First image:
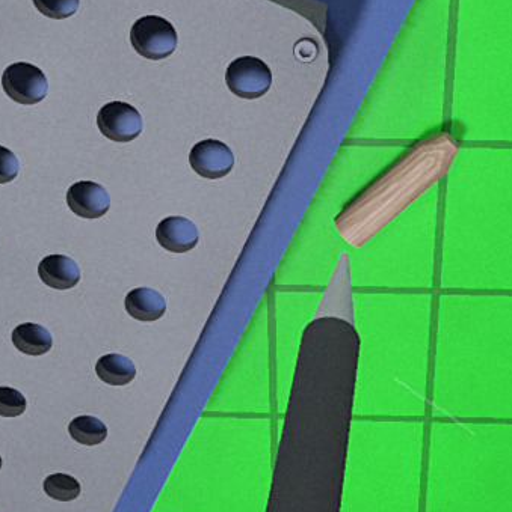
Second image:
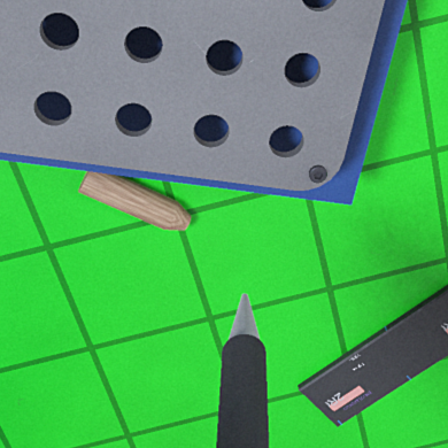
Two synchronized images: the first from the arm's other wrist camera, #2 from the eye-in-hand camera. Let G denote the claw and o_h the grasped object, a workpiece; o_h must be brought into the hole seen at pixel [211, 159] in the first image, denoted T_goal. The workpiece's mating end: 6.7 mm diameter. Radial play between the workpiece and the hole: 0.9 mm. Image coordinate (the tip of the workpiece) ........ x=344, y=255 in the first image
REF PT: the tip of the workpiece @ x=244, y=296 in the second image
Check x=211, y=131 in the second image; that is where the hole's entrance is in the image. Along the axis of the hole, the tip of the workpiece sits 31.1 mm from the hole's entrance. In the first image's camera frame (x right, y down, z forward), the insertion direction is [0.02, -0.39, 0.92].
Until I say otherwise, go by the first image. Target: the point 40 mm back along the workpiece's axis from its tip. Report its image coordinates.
x=310, y=464
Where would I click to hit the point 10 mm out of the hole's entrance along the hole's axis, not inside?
x=203, y=185
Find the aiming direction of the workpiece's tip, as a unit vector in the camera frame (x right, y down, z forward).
[0.11, -0.44, 0.89]
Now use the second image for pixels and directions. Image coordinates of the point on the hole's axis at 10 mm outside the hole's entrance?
x=212, y=148
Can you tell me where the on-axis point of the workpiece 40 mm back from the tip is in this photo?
x=242, y=437
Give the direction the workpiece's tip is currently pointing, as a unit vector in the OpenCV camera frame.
[-0.02, -0.33, 0.95]
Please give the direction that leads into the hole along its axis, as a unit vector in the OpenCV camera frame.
[-0.10, -0.39, 0.91]
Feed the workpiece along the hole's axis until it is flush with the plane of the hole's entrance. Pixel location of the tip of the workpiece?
x=236, y=220
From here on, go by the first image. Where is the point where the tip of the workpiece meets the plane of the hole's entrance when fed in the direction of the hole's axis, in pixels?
x=345, y=161
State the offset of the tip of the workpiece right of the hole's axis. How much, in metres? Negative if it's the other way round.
0.0246
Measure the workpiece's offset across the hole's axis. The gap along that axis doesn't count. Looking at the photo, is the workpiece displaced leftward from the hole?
No
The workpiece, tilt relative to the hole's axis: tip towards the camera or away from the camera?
Towards
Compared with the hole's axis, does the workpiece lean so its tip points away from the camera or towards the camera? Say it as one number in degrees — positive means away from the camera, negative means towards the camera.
-3.9
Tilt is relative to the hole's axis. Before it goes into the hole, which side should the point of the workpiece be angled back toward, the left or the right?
It should be angled back toward the left.
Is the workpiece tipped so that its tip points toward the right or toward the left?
Its tip points toward the right.
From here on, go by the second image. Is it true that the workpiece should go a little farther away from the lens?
No
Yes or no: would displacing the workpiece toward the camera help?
Yes
